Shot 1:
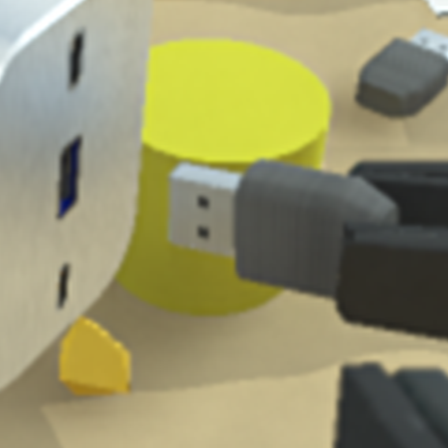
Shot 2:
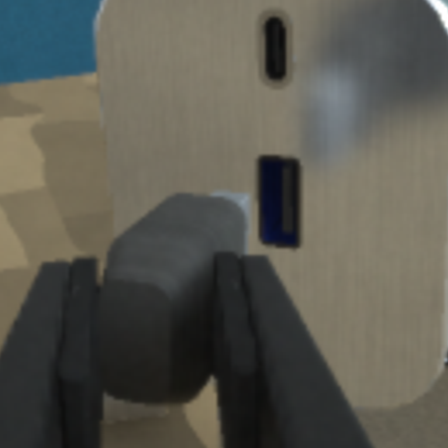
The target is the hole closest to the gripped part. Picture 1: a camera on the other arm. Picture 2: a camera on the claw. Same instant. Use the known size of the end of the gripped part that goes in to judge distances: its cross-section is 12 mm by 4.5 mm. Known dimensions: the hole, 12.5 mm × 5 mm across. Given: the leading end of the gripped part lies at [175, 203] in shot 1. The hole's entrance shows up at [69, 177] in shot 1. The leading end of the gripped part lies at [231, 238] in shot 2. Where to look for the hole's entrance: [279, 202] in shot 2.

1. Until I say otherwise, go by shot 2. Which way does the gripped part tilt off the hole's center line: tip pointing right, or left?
left

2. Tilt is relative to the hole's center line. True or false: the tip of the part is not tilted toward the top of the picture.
True

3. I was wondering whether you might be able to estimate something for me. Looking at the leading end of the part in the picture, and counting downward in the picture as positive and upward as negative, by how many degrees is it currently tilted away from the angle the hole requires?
+8°

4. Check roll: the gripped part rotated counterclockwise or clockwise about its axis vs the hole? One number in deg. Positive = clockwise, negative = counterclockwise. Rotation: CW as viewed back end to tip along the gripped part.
+2

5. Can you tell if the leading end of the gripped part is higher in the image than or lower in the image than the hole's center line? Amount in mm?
higher, 3.1 mm
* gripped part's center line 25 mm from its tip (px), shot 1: [328, 235]
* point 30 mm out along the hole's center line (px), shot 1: [235, 243]
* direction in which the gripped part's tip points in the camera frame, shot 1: [-0.85, -0.24, 0.47]
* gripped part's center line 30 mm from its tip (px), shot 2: [149, 327]
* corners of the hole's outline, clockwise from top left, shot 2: [260, 158], [295, 161], [297, 245], [263, 241]
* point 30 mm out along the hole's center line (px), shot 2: [203, 301]
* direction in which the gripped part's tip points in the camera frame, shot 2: [0.26, -0.32, 0.91]
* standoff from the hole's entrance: 19.2 mm
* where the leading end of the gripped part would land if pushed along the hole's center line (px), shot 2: [277, 181]
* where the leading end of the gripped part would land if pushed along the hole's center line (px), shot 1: [69, 161]

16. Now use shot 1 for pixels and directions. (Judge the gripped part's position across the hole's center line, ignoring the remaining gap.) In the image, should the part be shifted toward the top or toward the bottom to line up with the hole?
Toward the bottom

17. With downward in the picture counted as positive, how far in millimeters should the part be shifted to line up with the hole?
+2.3 mm

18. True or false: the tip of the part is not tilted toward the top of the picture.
True

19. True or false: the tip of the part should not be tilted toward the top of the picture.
False
